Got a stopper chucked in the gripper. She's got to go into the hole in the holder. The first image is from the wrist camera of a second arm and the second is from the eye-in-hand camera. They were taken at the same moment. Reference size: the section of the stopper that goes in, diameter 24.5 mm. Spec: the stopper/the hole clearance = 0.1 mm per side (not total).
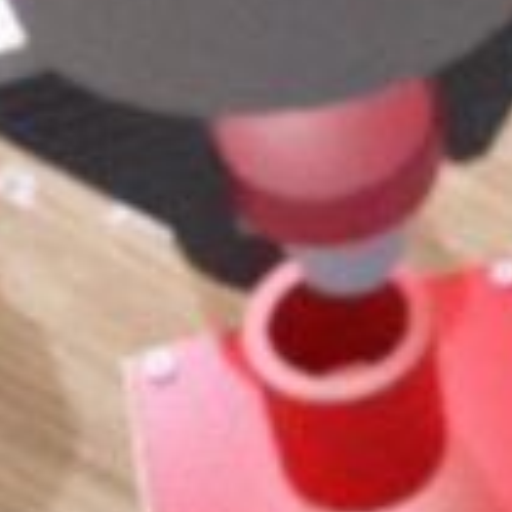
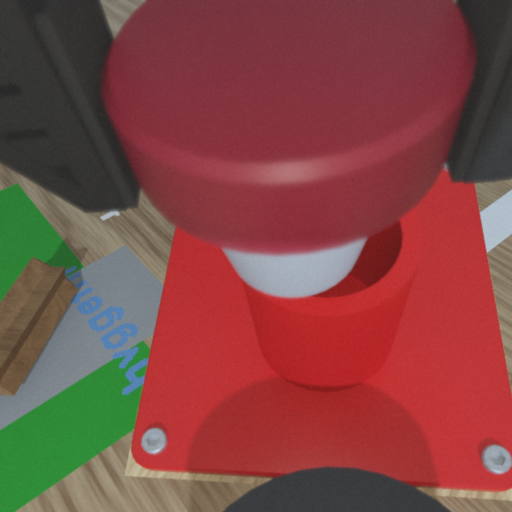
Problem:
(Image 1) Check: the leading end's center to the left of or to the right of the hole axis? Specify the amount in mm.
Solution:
4.4 mm right

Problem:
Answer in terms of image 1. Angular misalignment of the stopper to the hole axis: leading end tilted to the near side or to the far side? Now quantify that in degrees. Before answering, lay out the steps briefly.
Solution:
Leading end at (351, 247)
30 mm back along its center line: (325, 119)
If it were straight, that would be at (326, 117)
The difference has a component of 1.7 px to the near side
At about 4.51 px/mm, that's 1.7 / 4.51 = 0.4 mm
Its tail end leans asin(0.4 / 30) = 1° that way, so its leading end points to the far side
Final answer: 1° to the far side

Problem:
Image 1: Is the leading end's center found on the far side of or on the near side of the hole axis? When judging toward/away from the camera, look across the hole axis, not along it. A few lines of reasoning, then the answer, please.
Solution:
Image 1: leading end at (351, 247), hole at (338, 320)
Image 2: leading end at (293, 241), hole at (326, 234)
Let g be the gap along the axis, d the offset away from image 1's camera, and s the offset to the right in image 1
s ≈ 4.4 mm
In image 1 it looks 11.2 mm out along the axis: 0.64 g + 0.77 d - 0.01 s = 11.2
In image 2 it looks -1.1 mm out along the axis: 0.62 g - 0.79 d + 0.04 s = -1.1
Solving: g = 8.0 mm, d = 7.9 mm
Final answer: Far side
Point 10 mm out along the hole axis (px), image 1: (330, 280)
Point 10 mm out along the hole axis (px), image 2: (327, 192)
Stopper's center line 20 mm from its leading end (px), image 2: (286, 128)
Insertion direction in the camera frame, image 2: [0.10, 0.47, 0.87]
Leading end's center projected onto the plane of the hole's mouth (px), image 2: (295, 272)
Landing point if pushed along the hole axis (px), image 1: (357, 278)

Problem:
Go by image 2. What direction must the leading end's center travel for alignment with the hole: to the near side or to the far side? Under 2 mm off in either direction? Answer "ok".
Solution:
Far side

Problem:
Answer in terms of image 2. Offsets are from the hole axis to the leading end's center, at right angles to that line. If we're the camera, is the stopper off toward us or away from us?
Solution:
toward us
